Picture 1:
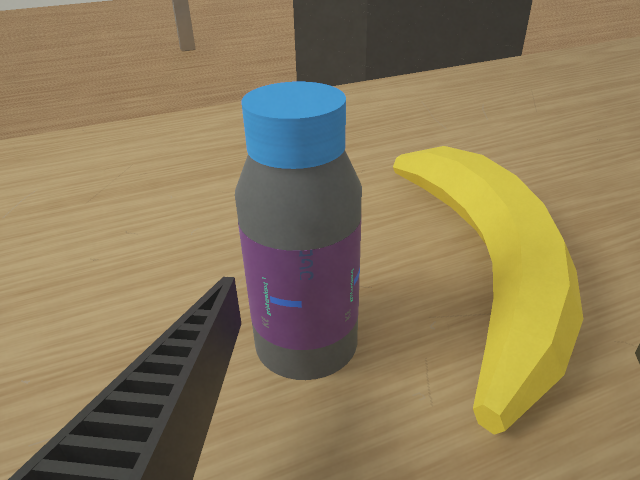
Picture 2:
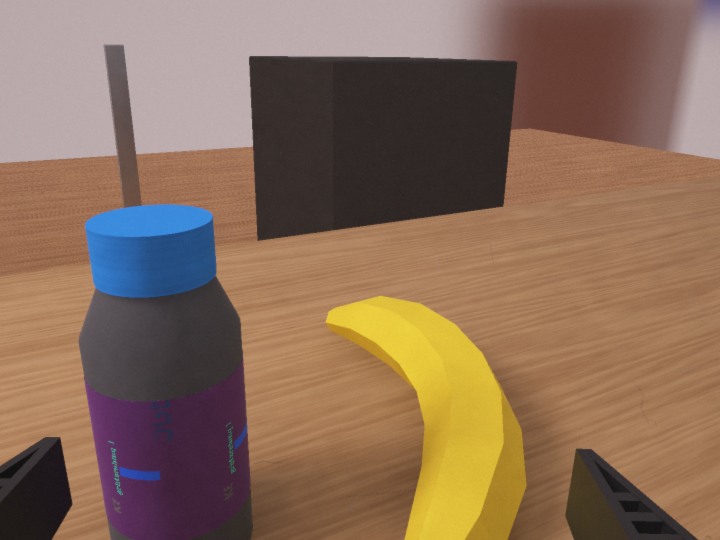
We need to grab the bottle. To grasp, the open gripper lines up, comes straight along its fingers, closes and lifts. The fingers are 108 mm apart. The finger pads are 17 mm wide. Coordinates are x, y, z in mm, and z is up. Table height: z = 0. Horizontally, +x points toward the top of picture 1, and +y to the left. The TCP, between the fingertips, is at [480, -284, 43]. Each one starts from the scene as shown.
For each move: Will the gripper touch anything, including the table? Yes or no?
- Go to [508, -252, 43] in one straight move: No
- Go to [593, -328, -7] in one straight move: Yes
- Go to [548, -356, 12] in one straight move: Yes
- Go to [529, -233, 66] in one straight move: No
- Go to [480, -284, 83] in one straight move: No
